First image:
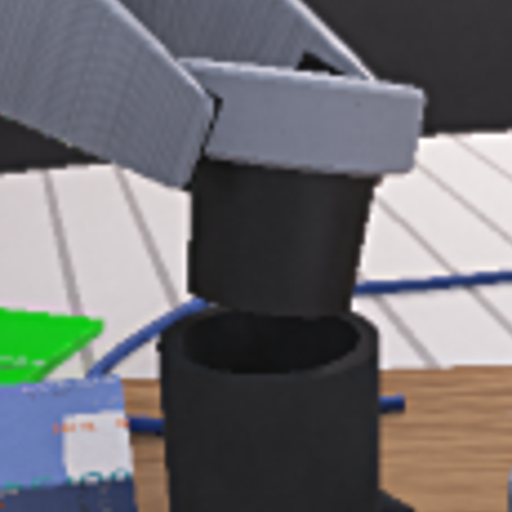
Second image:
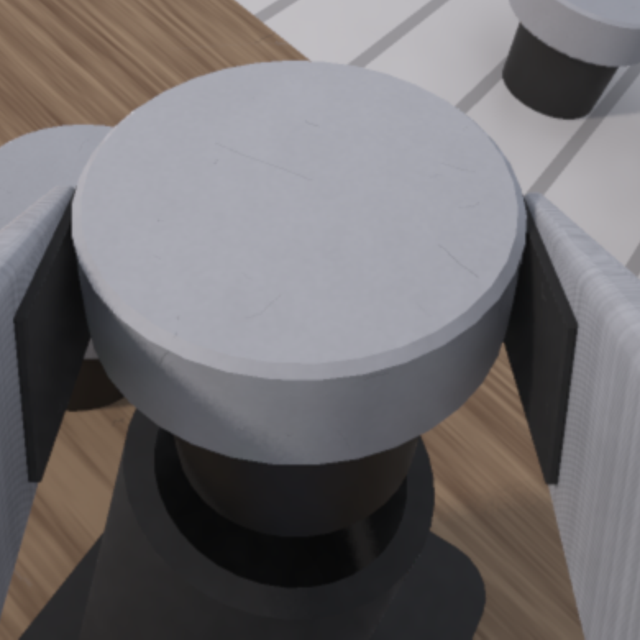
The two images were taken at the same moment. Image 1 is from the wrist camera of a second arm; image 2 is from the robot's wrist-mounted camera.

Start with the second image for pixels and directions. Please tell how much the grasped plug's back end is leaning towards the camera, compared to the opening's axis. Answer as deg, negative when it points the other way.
4
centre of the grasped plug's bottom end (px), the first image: [268, 297]
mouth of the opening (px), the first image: [268, 338]
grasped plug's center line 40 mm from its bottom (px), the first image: [296, 75]
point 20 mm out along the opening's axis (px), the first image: [264, 233]
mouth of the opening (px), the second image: [283, 463]
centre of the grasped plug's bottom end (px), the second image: [297, 426]
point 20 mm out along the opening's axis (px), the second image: [321, 368]
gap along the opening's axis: 7.9 mm
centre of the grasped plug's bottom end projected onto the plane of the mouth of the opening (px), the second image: [283, 461]
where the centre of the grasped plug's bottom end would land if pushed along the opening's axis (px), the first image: [270, 338]

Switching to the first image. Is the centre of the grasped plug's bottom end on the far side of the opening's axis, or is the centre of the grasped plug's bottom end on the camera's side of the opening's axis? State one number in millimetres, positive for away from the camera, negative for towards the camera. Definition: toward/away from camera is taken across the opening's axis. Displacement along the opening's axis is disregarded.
-0.2
